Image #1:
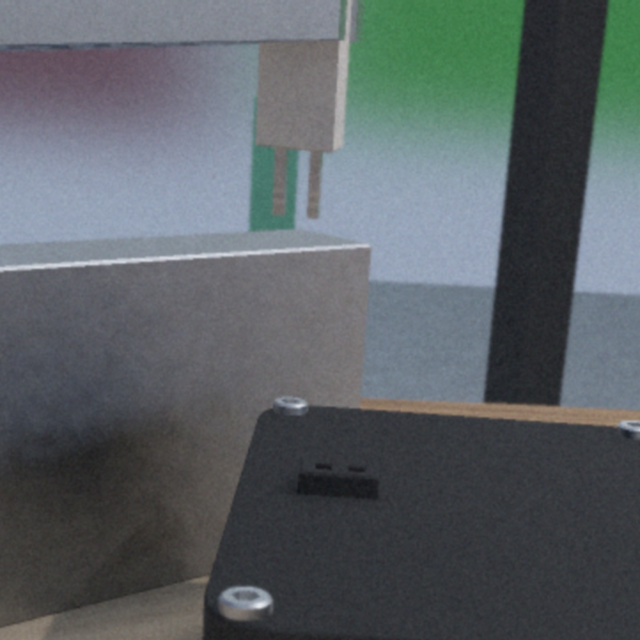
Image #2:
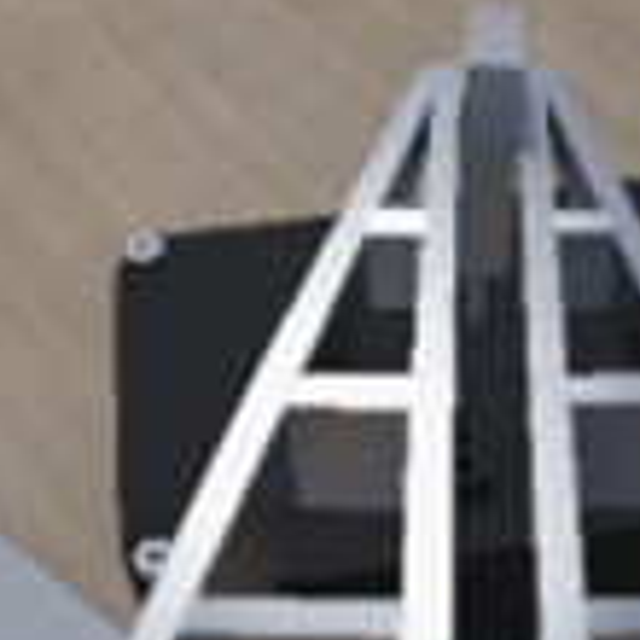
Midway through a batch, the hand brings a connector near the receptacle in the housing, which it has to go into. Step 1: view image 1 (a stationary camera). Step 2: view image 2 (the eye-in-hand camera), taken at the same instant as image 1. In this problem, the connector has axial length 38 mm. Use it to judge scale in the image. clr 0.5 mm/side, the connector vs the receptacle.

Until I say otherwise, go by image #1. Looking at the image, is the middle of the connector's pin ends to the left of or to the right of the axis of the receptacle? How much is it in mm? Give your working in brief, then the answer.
Tip at [295, 216], receptacle at [339, 467]
Gap along the axis ≈ 37.6 mm
Pushed straight in, it lands at [282, 464]
Its miss has a component of 57.0 px to the left
Scale that way ≈ 6.52 px/mm
Offset = 57.0 / 6.52 = 8.7 mm
Answer: 8.7 mm left
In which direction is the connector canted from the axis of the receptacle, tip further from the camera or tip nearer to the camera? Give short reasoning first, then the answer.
If it were straight, the connector would be seen about 83° from end-on
It's seen about 80° from end-on
Its back end leans 83 - 80 = 3° nearer to the camera, so its tip points further from the camera
Answer: Further
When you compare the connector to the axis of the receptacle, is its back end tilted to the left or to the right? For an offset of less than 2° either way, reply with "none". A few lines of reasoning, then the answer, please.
Tip at [295, 216]
20 mm back along its center line: [303, 70]
If it were straight, that would be at [303, 70]
The difference has a component of 0.0 px to the left
At about 7.22 px/mm, that's 0.0 / 7.22 = 0.0 mm
Its back end leans asin(0.0 / 20) = 0° that way
Answer: none
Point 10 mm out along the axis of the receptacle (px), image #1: [344, 404]
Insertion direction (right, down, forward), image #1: [-0.07, 0.94, 0.34]
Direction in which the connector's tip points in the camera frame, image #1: [-0.07, 0.92, 0.39]
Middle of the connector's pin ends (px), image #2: [474, 304]
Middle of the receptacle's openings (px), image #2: [460, 450]
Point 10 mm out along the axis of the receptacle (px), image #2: [459, 404]
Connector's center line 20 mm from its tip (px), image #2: [485, 171]
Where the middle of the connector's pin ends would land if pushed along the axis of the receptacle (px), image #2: [475, 497]
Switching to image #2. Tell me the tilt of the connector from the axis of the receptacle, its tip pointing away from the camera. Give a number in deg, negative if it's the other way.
-1
